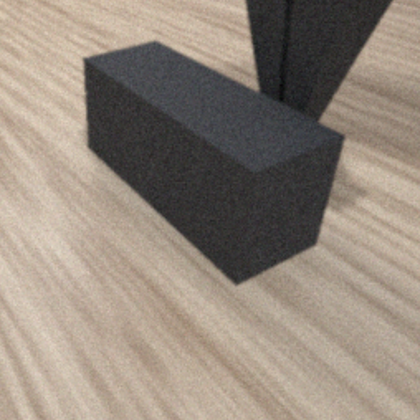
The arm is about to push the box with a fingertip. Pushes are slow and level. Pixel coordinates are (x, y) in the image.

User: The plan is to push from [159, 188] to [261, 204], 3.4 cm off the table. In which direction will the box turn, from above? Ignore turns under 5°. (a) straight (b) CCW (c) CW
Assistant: b
